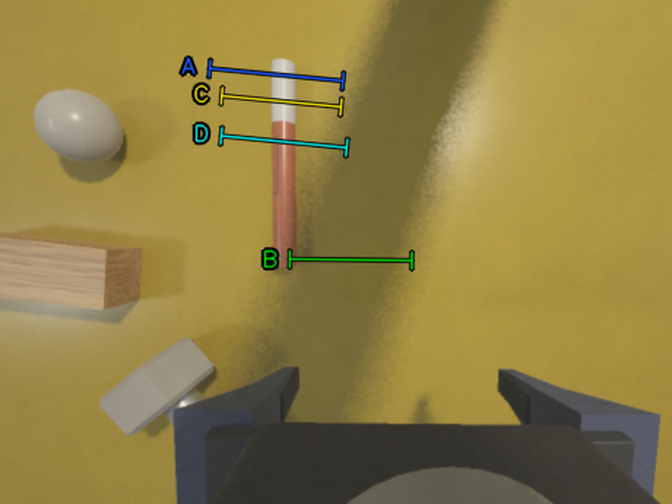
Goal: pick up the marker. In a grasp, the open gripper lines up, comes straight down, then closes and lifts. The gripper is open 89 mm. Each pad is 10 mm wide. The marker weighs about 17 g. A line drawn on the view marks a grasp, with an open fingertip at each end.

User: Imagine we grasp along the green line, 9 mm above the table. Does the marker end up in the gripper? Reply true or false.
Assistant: false
